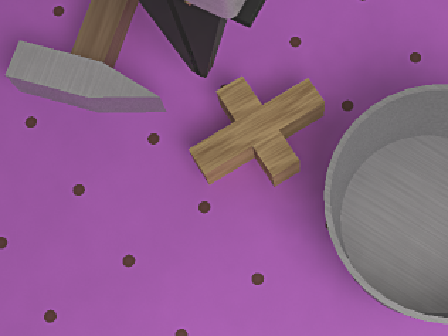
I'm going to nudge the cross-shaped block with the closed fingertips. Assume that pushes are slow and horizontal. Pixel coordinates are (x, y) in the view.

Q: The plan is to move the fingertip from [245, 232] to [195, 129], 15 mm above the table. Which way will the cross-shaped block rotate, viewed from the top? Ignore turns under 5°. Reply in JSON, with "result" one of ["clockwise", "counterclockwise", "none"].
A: {"result": "clockwise"}
